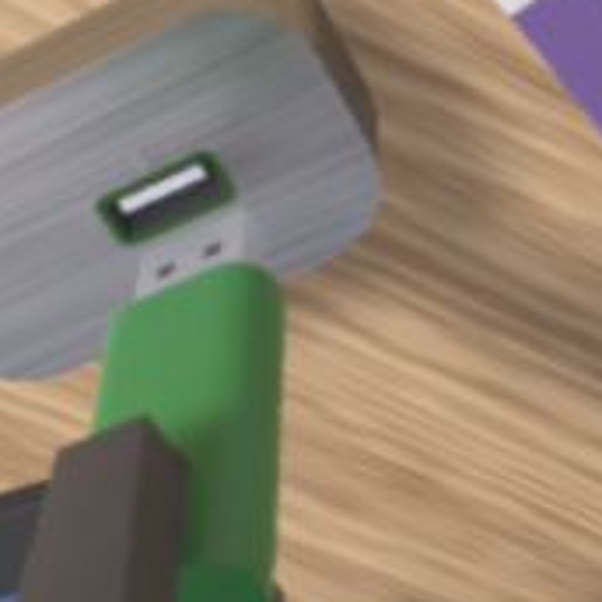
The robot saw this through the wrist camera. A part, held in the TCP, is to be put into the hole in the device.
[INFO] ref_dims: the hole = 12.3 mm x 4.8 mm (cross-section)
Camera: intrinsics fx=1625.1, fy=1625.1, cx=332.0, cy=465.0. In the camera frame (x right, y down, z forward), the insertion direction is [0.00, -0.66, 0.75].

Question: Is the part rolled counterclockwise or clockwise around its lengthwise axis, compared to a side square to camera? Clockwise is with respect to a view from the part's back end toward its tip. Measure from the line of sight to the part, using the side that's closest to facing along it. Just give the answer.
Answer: Counterclockwise
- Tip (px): (204, 245)
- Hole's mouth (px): (165, 199)
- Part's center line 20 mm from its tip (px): (191, 367)
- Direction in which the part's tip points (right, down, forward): [0.00, -0.66, 0.75]
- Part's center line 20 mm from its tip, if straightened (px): (191, 367)
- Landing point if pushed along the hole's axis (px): (208, 204)
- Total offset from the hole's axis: 4 mm
